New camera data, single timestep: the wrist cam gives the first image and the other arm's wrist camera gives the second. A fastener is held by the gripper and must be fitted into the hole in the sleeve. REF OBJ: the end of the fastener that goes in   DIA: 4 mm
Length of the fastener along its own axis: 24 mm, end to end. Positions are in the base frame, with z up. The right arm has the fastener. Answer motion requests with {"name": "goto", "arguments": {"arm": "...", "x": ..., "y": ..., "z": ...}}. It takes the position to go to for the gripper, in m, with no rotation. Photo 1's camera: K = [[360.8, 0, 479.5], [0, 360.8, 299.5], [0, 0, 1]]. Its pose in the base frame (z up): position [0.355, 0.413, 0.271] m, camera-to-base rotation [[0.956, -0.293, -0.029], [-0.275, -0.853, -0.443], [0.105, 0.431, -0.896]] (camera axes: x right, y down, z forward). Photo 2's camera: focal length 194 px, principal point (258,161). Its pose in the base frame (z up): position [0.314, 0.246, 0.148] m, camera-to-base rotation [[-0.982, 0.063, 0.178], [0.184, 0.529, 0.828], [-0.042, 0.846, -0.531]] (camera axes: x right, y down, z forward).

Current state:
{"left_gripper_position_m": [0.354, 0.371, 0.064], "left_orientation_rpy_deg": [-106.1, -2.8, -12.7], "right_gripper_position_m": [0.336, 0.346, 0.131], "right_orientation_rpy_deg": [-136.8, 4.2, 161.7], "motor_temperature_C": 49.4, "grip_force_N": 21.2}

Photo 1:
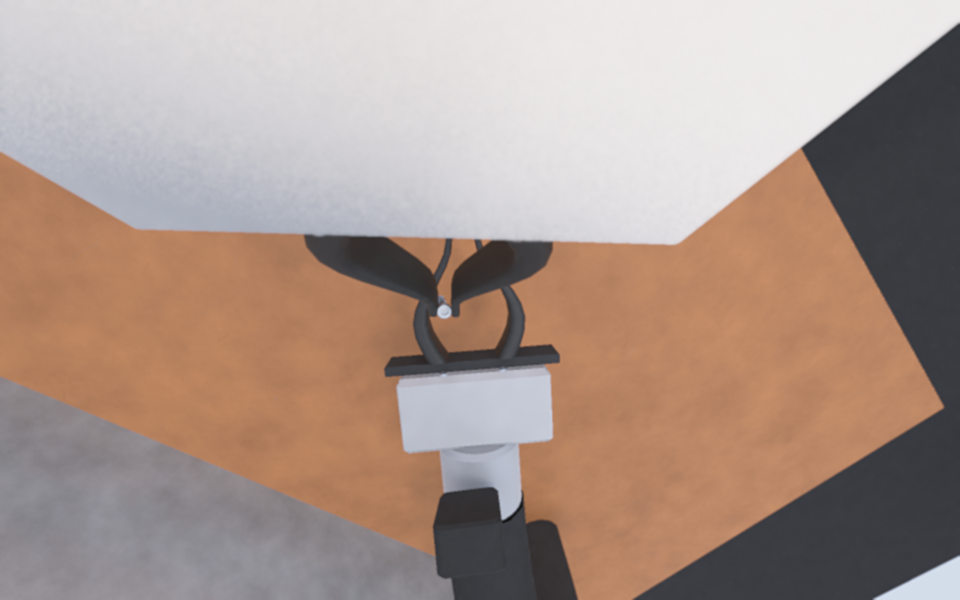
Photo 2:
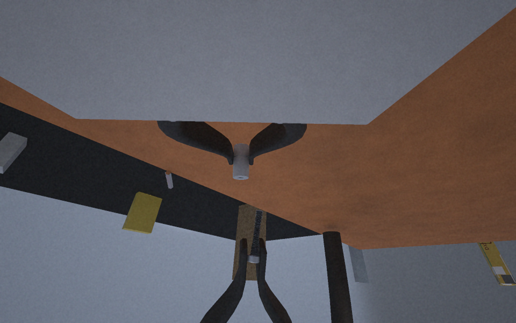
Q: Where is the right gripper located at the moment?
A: [0.336, 0.346, 0.131]

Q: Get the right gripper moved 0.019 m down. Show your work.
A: Now at [0.336, 0.346, 0.131]
Move by [0.000, 0.000, -0.019]
x: 0.336 + 0.000 = 0.336
y: 0.346 + 0.000 = 0.346
z: 0.131 - 0.019 = 0.112
Answer: {"name": "goto", "arguments": {"arm": "right", "x": 0.336, "y": 0.346, "z": 0.112}}
